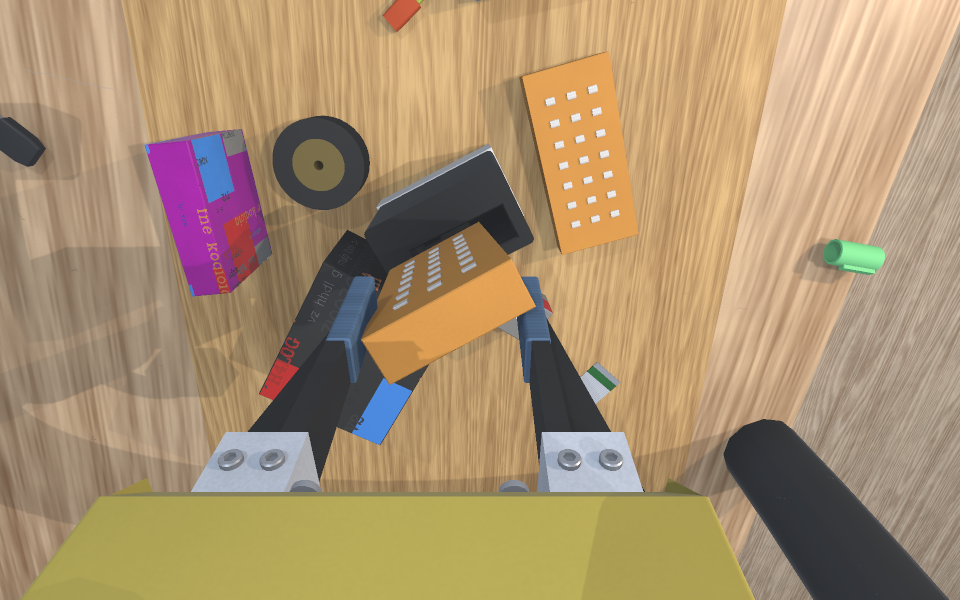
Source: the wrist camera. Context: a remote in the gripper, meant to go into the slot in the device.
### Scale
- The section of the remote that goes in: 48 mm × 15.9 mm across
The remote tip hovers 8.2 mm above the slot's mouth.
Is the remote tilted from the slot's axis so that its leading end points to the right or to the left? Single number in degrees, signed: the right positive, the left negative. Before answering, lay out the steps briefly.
Leading end at [442, 260]
50 mm back along its center line: [444, 282]
If it were straight, that would be at [438, 300]
The difference has a component of 5.5 px to the right
At about 2.59 px/mm, that's 5.5 / 2.59 = 2.1 mm
Its tail end leans asin(2.1 / 50) = 2° that way, so its leading end points to the left
Final answer: -2
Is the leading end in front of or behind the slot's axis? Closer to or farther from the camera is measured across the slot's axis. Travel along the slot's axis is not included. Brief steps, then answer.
Leading end at [442, 260], slot at [464, 244]
Gap along the axis ≈ 8.2 mm
Pushed straight in, it lands at [442, 255]
Its miss has a component of 11.6 px away from the viewer
Scale that way ≈ 1.95 px/mm
Offset = 11.6 / 1.95 = 5.9 mm
Final answer: behind
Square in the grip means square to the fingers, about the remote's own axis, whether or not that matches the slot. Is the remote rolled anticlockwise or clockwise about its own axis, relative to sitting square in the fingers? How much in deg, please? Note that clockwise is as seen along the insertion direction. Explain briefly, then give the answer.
Across its leading end, its midline runs from [398, 284] to [486, 236]
Square in the fingers, that would run from [391, 261] to [492, 259]
So it's rolled about 28° anticlockwise
Final answer: anticlockwise, 28 degrees
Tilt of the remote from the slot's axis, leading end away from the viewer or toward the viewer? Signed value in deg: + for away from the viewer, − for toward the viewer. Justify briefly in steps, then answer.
If it were straight, the remote would be seen about 18° from end-on
It's seen about 10° from end-on
Its tail end leans 18 - 10 = 8° toward the viewer, so its leading end points away from the viewer
Final answer: 8
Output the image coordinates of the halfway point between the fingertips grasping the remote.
[446, 296]
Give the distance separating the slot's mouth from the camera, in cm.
25.8 cm
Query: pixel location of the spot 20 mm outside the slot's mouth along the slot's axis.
[464, 256]
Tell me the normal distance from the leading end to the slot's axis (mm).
12.0 mm
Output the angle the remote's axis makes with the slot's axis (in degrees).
9 degrees
